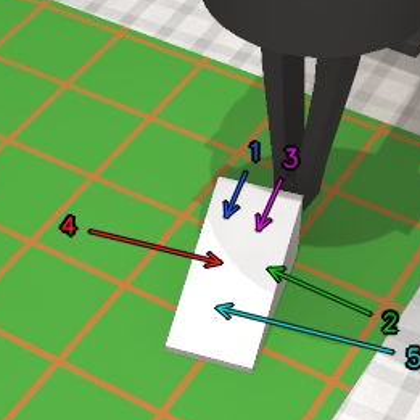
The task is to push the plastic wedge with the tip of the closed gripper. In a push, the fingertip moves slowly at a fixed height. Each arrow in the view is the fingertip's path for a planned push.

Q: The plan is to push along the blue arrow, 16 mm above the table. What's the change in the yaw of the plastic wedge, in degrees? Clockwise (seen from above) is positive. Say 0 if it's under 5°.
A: -7
